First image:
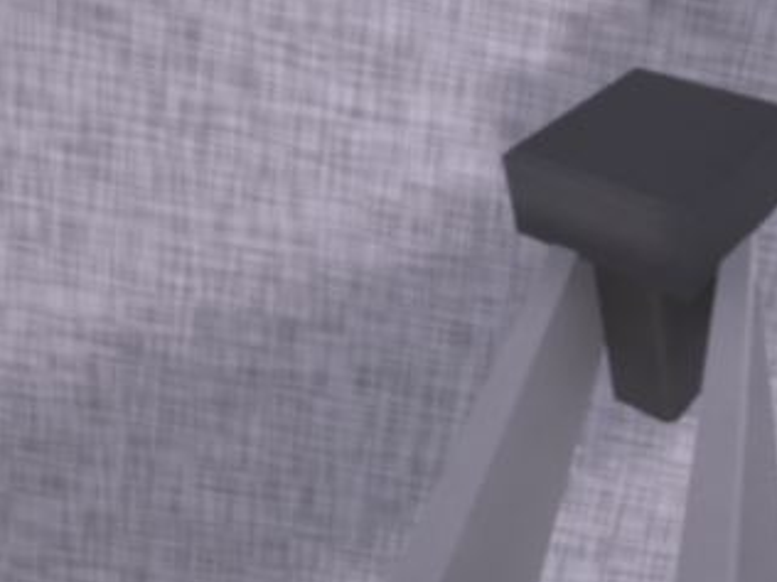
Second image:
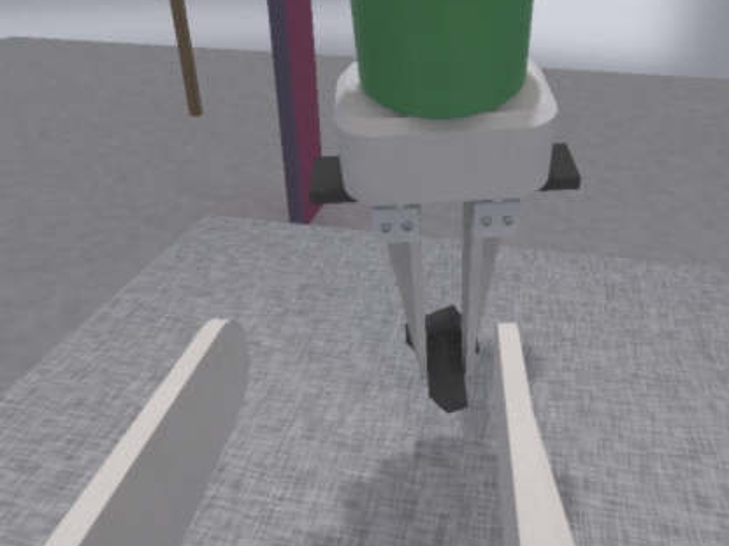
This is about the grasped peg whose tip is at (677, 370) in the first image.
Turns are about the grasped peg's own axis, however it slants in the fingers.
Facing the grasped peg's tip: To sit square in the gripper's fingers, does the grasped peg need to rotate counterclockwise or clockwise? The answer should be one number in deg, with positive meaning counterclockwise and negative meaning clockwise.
-27
